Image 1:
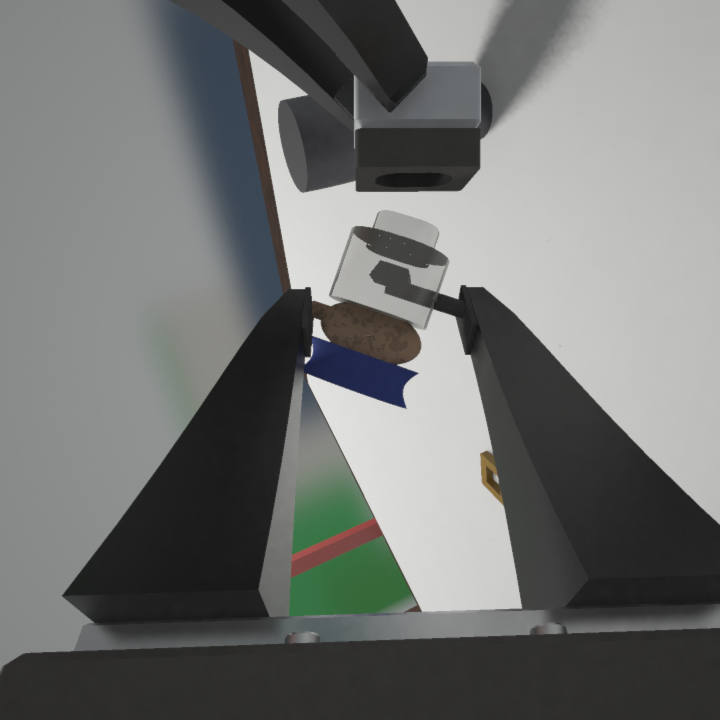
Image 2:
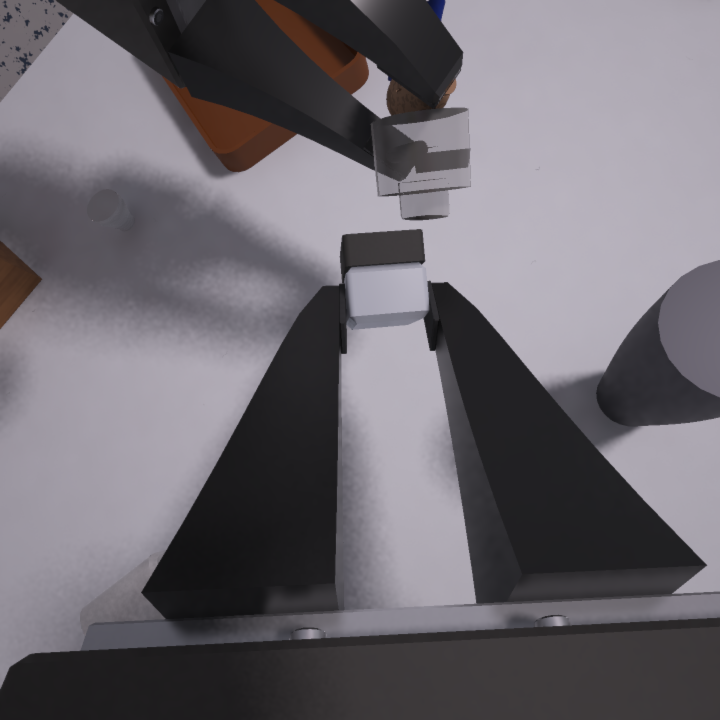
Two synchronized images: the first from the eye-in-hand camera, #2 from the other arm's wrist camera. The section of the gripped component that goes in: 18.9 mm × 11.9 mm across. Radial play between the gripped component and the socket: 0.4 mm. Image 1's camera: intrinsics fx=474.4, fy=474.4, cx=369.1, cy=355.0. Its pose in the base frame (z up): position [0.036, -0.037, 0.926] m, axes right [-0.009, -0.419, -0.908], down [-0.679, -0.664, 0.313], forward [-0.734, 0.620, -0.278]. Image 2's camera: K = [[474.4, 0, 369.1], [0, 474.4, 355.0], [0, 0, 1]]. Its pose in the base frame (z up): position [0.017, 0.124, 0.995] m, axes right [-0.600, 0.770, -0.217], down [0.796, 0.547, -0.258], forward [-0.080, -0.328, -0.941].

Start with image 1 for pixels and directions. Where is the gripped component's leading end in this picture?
(409, 221)
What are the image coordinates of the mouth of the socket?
(413, 180)
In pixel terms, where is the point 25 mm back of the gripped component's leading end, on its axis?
(380, 304)
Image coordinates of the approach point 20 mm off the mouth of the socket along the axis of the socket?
(413, 260)
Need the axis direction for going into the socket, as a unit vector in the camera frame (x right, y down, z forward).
[-0.01, -1.00, -0.08]
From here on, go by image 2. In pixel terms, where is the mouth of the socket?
(377, 244)
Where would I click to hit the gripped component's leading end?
(424, 217)
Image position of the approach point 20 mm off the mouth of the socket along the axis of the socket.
(371, 178)
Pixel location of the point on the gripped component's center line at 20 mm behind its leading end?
(420, 146)
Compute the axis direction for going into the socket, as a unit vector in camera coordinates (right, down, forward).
[0.09, 1.00, 0.00]
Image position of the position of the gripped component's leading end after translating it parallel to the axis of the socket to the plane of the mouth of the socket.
(427, 241)
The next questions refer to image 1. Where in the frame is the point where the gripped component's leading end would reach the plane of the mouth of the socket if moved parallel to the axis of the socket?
(408, 195)
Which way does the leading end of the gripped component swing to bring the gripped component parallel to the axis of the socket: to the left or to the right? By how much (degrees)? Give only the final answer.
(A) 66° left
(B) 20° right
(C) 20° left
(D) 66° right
C
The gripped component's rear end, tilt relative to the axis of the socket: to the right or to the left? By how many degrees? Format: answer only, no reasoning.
Left, 20°
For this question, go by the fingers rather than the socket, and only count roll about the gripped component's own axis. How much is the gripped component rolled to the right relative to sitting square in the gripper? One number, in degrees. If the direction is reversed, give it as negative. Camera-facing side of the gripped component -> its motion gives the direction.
-10
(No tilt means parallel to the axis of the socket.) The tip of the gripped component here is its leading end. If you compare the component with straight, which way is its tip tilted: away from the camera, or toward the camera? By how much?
Away from the camera, 6 degrees
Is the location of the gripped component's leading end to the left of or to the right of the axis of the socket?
Left
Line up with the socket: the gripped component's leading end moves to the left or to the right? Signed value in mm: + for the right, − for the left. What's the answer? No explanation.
1.2
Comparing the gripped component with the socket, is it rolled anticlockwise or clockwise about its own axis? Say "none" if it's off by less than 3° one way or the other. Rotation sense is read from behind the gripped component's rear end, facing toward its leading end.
Anticlockwise
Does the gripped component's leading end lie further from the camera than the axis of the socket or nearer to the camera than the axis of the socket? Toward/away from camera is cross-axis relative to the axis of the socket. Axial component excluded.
Further
